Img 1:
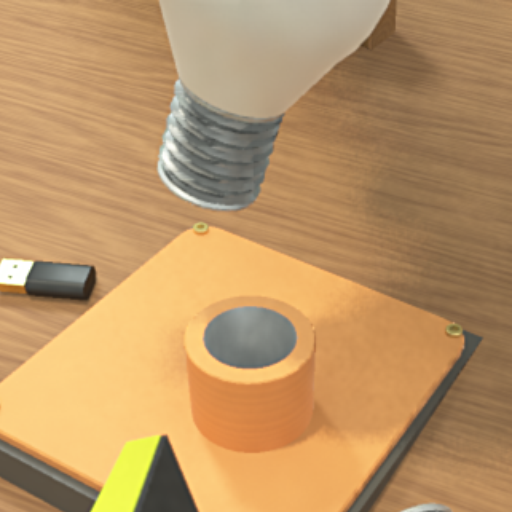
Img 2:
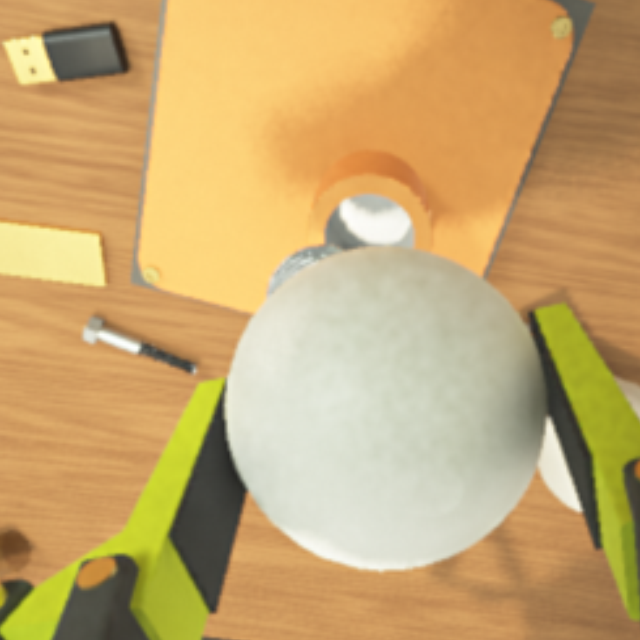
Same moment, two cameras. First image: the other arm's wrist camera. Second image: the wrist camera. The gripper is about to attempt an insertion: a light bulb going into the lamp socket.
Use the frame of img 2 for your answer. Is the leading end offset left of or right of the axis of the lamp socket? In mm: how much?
left, 10.9 mm
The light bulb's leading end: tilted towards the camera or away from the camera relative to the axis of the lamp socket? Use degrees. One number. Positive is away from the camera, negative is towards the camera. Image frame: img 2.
+8
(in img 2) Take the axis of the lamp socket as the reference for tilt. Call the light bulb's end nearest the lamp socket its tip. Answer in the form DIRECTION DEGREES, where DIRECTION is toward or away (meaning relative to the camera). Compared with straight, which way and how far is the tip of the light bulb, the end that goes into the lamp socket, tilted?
away 8
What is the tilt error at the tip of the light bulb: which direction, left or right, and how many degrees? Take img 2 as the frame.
Left, 15°
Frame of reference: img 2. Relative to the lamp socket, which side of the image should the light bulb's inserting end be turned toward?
Right
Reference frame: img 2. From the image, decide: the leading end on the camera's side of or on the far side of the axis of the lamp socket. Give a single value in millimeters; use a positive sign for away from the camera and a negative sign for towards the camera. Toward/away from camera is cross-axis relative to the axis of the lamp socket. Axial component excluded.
-1.1
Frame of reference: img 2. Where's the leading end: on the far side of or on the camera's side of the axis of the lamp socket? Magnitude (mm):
camera's side, 1.1 mm
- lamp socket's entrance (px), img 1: (250, 336)
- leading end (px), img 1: (207, 182)
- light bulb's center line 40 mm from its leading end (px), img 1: (250, 24)
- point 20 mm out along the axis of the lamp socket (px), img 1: (248, 279)
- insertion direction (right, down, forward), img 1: [-0.04, 0.65, 0.76]
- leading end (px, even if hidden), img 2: (319, 296)
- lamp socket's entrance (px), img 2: (368, 239)
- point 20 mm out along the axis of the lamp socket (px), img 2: (367, 265)
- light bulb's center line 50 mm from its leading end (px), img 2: (374, 388)
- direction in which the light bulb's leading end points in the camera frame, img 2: [-0.25, -0.43, 0.86]
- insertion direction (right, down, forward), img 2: [0.02, -0.53, 0.85]
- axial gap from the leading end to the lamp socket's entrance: 45.4 mm
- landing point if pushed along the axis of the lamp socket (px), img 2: (332, 230)
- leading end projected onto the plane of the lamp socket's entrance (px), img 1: (217, 323)
